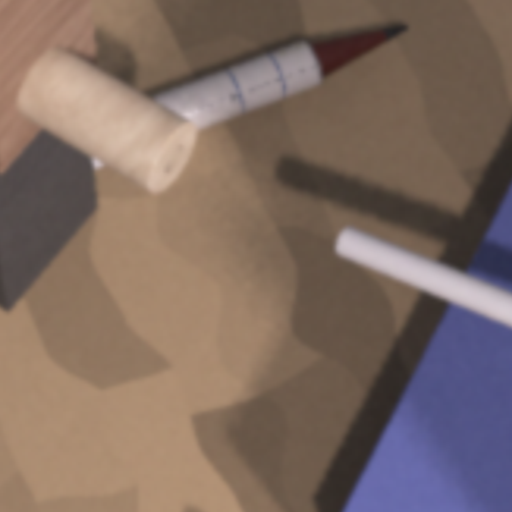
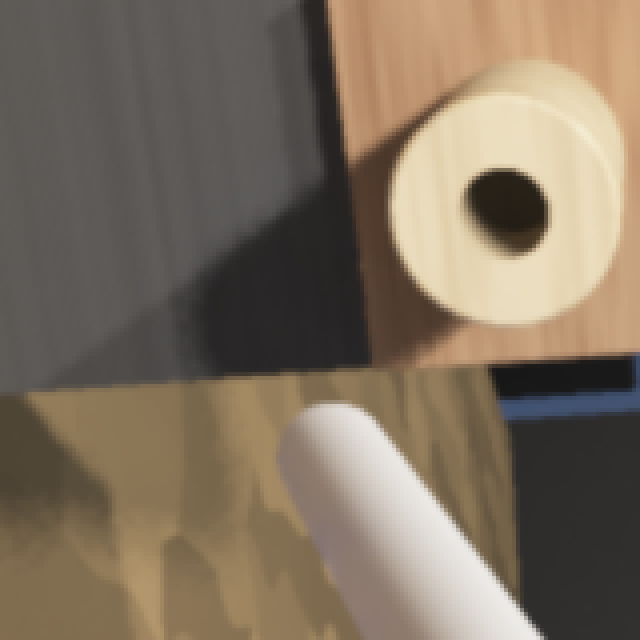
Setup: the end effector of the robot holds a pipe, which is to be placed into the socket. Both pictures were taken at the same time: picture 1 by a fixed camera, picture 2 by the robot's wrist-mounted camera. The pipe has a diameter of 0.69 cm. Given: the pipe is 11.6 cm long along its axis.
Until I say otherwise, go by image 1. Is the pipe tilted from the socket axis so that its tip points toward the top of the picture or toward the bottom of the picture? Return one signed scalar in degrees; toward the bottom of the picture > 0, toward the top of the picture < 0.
7

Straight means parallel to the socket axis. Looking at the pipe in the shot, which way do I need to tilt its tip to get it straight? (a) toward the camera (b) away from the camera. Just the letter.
a

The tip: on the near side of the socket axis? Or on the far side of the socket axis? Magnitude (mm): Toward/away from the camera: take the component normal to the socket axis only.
far side, 12.1 mm
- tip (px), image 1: (345, 241)
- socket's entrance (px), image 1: (173, 158)
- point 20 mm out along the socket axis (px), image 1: (245, 201)
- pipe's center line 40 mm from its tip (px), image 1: (493, 302)
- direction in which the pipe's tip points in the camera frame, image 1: [-0.81, -0.29, 0.51]
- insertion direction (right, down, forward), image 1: [-0.83, -0.46, 0.30]
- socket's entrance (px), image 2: (504, 214)
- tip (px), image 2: (332, 457)
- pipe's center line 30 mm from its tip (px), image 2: (415, 588)
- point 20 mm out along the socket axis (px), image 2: (487, 254)
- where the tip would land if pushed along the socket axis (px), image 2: (402, 328)
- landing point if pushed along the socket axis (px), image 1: (196, 153)

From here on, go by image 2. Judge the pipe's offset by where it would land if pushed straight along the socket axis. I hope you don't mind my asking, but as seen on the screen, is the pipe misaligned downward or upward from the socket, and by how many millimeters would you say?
Downward, 9.3 mm

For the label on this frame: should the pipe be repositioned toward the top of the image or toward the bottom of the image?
Top

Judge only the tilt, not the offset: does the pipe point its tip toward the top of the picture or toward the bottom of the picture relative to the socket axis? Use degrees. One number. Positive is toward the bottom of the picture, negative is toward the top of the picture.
1

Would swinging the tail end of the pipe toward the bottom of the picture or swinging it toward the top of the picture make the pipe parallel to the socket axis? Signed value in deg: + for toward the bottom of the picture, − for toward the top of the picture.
1
